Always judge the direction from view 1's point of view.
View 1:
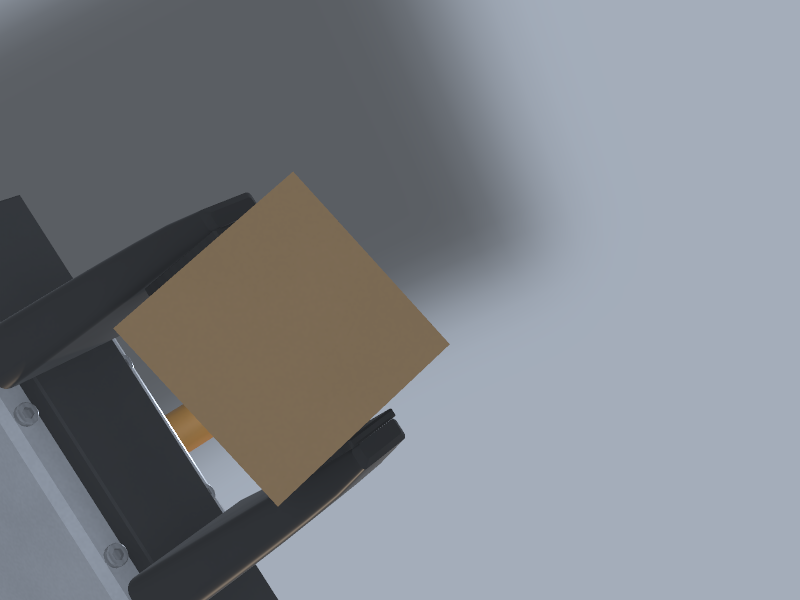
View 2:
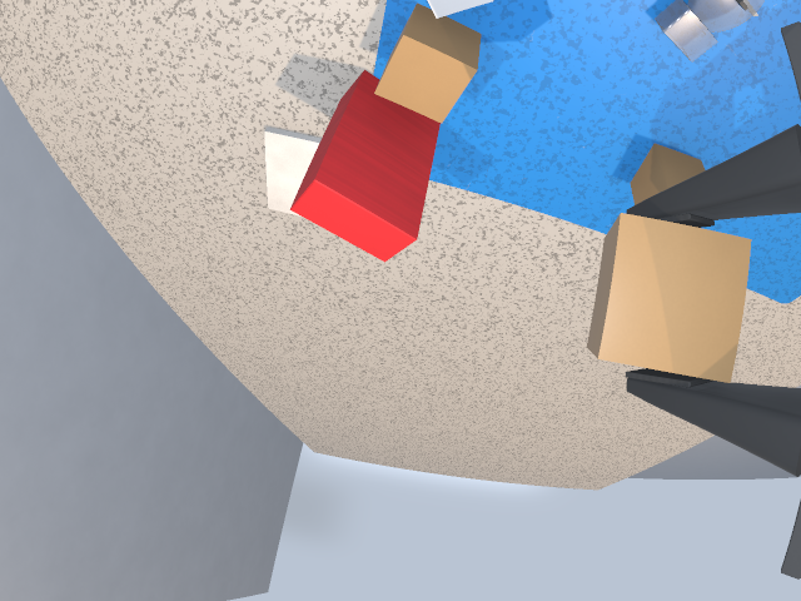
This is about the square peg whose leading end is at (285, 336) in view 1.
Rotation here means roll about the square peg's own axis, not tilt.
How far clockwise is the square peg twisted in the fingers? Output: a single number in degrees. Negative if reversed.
-10

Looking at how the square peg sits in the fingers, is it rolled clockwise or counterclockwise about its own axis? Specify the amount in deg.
10° counterclockwise
